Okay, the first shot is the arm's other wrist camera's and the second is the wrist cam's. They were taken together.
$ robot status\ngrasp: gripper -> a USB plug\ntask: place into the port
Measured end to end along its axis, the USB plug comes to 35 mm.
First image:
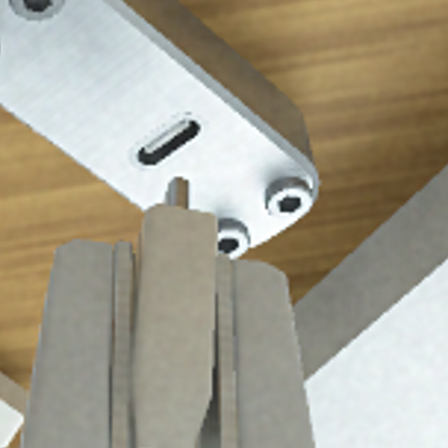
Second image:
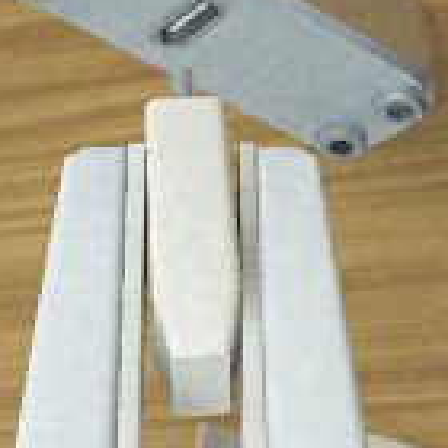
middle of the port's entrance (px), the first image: (168, 142)
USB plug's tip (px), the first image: (174, 198)
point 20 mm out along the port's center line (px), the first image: (184, 266)
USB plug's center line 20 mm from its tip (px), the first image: (164, 345)
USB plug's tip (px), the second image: (182, 93)
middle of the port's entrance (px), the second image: (187, 23)
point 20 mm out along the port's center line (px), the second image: (173, 178)
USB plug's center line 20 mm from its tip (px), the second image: (192, 248)
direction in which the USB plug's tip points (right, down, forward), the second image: [-0.05, -0.72, 0.69]
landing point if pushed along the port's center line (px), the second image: (188, 22)
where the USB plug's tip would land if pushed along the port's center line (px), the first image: (167, 142)

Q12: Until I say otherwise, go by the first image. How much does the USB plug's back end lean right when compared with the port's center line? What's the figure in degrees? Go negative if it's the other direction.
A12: -8.7

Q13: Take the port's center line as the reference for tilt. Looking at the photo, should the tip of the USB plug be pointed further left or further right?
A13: It should be pointed further left.

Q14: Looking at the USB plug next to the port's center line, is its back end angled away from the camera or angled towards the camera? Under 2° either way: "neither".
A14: away

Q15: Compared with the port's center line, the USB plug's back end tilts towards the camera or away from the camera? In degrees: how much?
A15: 4.5° away

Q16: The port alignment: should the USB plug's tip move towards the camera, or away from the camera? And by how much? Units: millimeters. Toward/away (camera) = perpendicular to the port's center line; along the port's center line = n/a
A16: 0.0 mm

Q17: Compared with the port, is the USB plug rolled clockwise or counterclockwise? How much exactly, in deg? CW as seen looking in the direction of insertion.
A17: 37.6° counterclockwise

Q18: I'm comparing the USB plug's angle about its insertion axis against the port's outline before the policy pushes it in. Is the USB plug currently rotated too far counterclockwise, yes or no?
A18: Yes.

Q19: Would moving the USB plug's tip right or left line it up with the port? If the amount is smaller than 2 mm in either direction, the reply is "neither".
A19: neither
